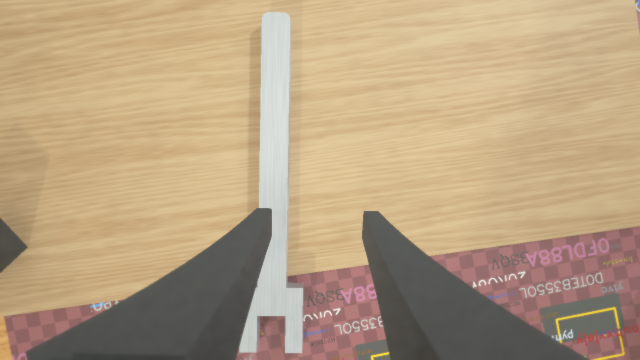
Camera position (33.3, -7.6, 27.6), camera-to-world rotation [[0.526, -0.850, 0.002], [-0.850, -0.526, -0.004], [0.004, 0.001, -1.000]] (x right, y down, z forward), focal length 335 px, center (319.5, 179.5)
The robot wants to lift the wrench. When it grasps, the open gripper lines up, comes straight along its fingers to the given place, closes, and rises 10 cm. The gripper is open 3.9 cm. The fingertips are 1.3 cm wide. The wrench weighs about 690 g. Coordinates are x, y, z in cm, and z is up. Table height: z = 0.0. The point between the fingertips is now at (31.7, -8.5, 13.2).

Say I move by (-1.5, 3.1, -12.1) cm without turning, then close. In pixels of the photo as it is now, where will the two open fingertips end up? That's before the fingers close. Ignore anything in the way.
(250, 198) and (299, 200)

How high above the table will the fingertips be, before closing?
1.1 cm

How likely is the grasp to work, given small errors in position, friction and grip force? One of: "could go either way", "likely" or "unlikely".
likely

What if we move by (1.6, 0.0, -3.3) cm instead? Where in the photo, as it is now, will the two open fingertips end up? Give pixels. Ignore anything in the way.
(296, 188) and (370, 190)

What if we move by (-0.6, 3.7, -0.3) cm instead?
(194, 188) and (283, 191)

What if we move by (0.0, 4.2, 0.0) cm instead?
(187, 169) and (278, 172)

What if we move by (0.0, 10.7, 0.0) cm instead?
(59, 90) and (150, 92)

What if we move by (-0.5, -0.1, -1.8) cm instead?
(273, 226) and (353, 228)

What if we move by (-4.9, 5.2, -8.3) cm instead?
(185, 227) and (243, 228)

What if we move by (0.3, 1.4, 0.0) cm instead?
(248, 198) and (339, 201)

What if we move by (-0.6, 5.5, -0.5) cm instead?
(160, 165) and (248, 168)
